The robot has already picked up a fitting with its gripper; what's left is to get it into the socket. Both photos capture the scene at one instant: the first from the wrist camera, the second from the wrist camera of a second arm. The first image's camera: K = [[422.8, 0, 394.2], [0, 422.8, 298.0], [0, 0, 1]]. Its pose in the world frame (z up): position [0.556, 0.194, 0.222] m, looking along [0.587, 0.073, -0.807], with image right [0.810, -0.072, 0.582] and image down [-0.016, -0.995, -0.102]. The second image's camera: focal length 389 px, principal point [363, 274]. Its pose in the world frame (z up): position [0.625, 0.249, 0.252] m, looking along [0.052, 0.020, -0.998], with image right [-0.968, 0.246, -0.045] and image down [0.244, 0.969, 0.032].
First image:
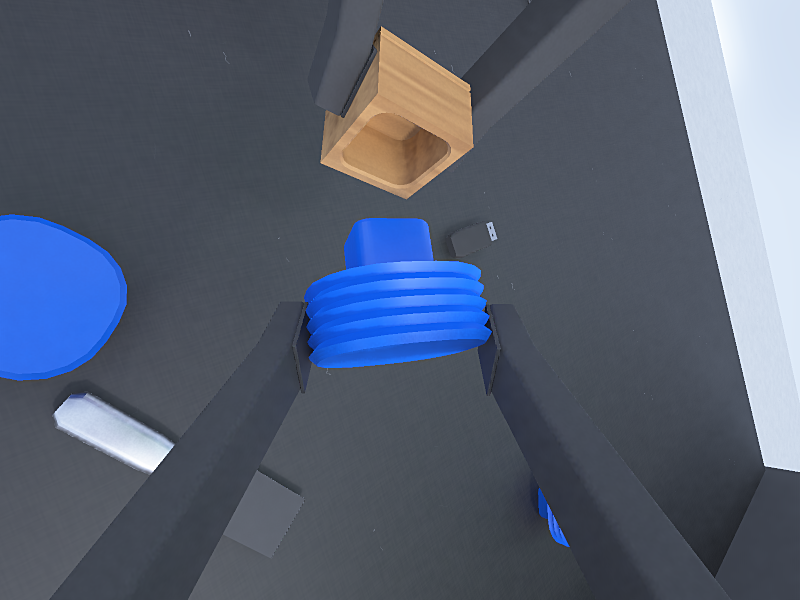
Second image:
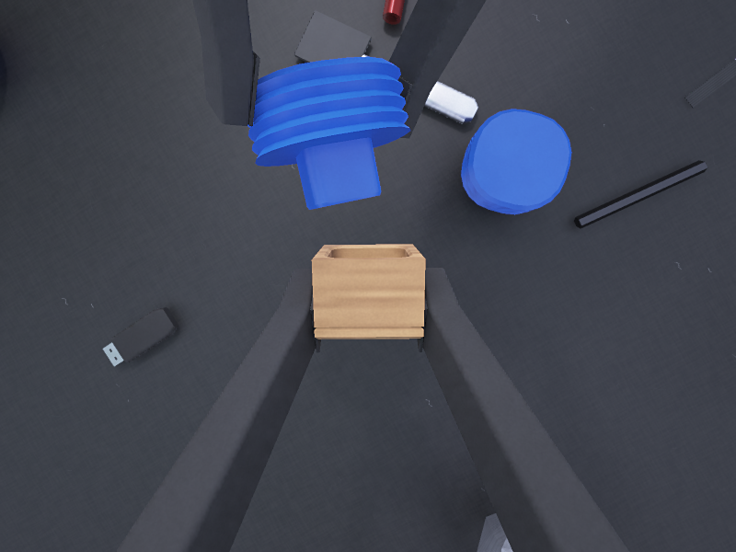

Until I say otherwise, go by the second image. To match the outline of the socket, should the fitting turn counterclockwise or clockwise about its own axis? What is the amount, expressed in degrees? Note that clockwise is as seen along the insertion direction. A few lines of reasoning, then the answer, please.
Across its tip, its midline runs from [312, 209] to [372, 196]
Matched to the socket, that would run from [312, 209] to [374, 196]
So it's rolled about 18° counterclockwise
Answer: clockwise, 18°
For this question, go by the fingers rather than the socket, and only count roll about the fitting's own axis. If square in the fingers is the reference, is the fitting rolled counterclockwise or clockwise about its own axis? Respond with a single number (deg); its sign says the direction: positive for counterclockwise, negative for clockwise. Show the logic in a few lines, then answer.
Across its tip, its midline runs from [312, 209] to [372, 196]
Square in the fingers, that would run from [315, 208] to [368, 197]
So it's rolled about 17° clockwise
Answer: -17
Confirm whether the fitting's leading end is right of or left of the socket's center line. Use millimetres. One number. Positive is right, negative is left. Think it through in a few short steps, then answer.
Tip at [343, 202], socket at [368, 251]
Gap along the axis ≈ 14.9 mm
Pushed straight in, it lands at [344, 244]
Its miss has a component of 23.9 px left
Scale that way ≈ 2.92 px/mm
Offset = 23.9 / 2.92 = 8.2 mm
Answer: -8.2
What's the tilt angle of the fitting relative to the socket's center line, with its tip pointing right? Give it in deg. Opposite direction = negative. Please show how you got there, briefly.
Tip at [343, 202]
30 mm back along its center line: [325, 115]
If it were straight, that would be at [341, 113]
The difference has a component of 16.5 px left
At about 2.92 px/mm, that's 16.5 / 2.92 = 5.7 mm
Its back end leans asin(5.7 / 30) = 11° that way, so its tip points right
Answer: 11
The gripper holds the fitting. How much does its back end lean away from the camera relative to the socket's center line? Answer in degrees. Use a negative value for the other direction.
1
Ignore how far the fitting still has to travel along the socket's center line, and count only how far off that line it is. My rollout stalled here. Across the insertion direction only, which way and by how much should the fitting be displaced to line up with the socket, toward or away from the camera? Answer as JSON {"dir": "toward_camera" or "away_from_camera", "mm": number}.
{"dir": "toward_camera", "mm": 18.2}
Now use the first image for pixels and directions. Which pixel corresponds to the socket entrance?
[394, 155]
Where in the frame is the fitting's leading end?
[384, 233]
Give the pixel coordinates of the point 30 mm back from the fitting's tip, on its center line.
[396, 325]
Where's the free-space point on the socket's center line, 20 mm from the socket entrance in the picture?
[392, 214]
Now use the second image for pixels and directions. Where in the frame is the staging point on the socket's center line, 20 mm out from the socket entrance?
[367, 187]
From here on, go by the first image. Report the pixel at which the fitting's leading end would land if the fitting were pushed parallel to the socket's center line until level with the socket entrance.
[385, 194]
